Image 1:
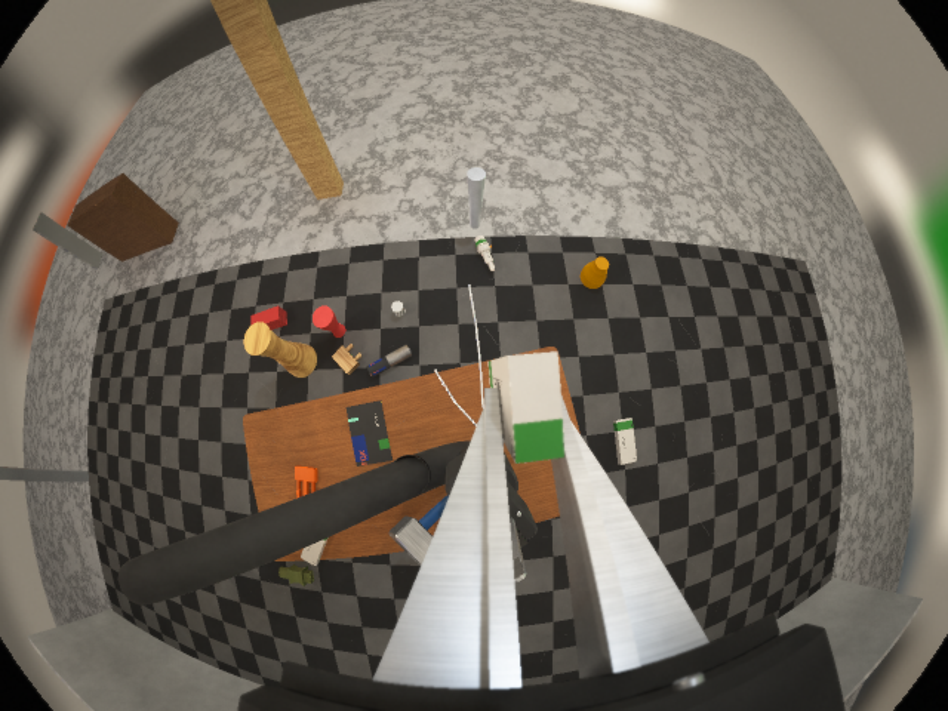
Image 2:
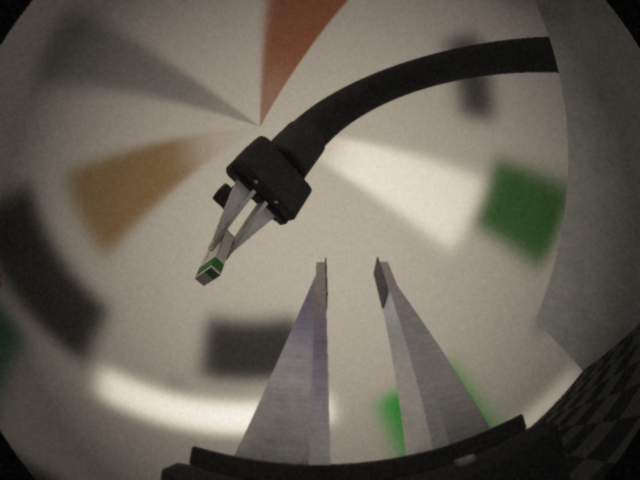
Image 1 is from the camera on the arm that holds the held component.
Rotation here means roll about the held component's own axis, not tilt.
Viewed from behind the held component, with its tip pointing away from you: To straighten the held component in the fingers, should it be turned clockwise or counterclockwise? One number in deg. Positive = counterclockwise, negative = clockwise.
-5
